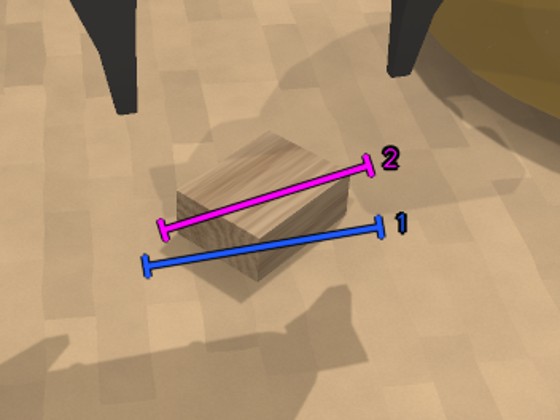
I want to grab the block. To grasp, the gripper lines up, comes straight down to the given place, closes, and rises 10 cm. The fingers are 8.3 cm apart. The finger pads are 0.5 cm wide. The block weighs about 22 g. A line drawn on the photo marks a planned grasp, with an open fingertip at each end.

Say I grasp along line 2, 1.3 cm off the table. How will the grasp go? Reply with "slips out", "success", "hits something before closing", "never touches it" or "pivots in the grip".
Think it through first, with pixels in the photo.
Open fingertips: (163, 230) and (368, 165)
Way in: clear.
The fingers overlap it by 0.7 cm from their tips.
Width at the pads: 5.4 cm
Once gripped, the pads press on it about 20° from head-on.
Weight: about 22 g
Center of mass: (263, 202), 0.1 cm horizontally from the middle of where it's gripped
The pads can hold that.
Answer: success
